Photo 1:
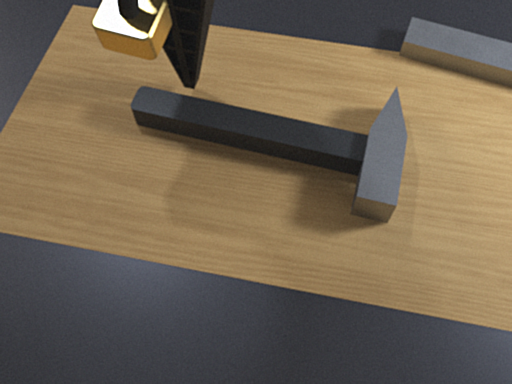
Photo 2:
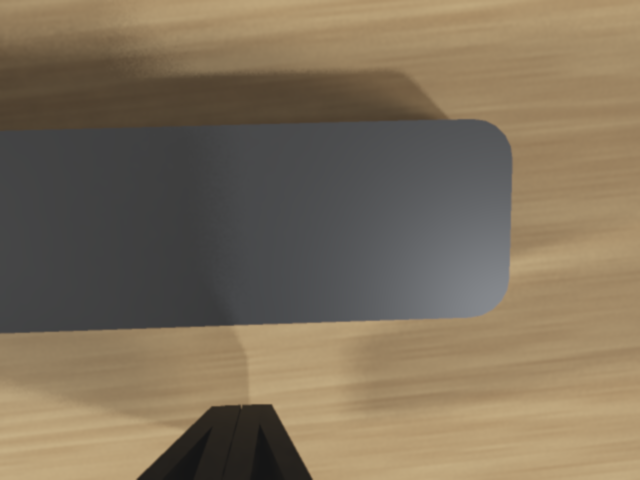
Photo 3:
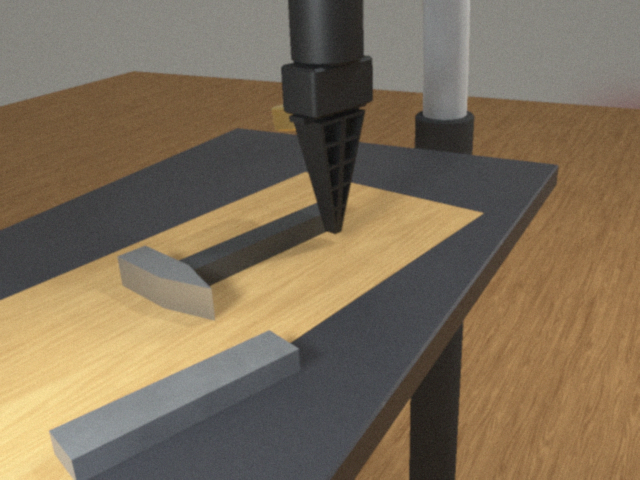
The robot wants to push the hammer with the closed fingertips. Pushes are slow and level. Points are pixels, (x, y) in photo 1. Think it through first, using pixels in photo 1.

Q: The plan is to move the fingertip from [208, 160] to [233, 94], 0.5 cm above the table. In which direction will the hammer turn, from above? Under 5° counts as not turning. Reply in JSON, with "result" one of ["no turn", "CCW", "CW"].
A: Center of mass: [366, 157]
Looking along the push, its line passes 12.5 cm left of the center of mass.
Pushing on the left turns it clockwise.
Answer: {"result": "CW"}
